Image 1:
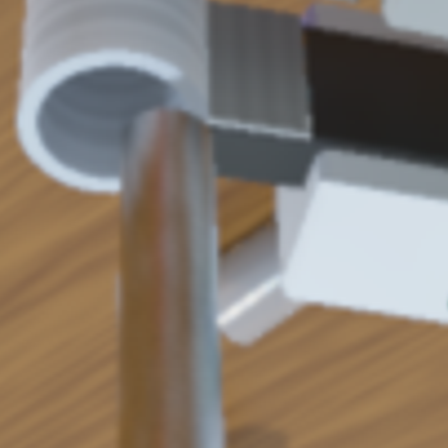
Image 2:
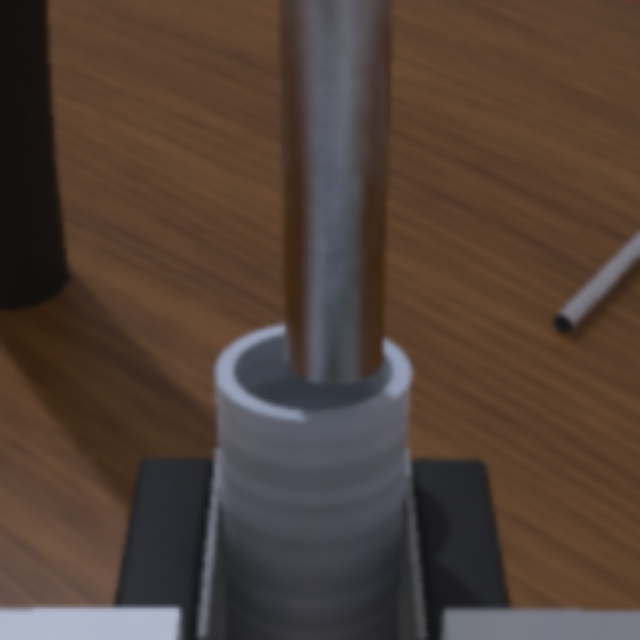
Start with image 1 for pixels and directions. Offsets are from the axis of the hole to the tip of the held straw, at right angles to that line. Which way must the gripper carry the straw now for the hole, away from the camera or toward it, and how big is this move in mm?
Away from the camera, 1 mm.
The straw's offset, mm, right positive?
5 mm
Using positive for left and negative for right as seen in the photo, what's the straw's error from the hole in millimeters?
-5 mm
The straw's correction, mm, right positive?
-5 mm
